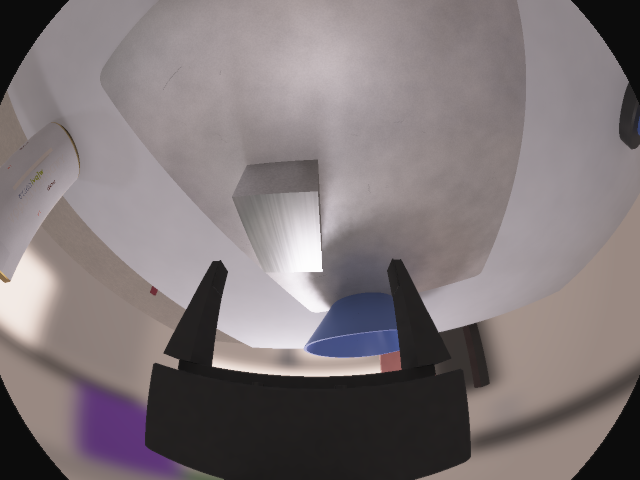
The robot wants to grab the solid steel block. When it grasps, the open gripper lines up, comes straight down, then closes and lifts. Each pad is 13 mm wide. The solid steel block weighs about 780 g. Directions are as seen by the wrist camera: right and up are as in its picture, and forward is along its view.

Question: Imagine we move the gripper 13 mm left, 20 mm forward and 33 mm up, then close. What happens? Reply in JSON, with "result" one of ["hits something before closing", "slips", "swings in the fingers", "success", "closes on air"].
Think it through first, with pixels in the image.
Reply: Open fingertips: (220, 215) and (361, 212)
Their height above the table: 8 mm
Way in: clear.
The fingers overlap it by 24 mm from their tips.
Width at the pads: 43 mm
Once gripped, the pads press on it head-on.
Weight: about 780 g
Center of mass: (286, 222), 1 mm horizontally from the middle of where it's gripped
The pads can hold that.
Answer: {"result": "success"}
